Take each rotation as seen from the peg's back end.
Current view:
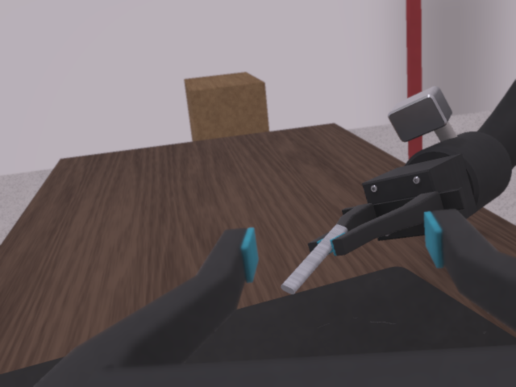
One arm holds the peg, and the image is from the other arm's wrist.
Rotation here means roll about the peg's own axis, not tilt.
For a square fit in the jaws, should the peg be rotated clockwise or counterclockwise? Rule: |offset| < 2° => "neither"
clockwise
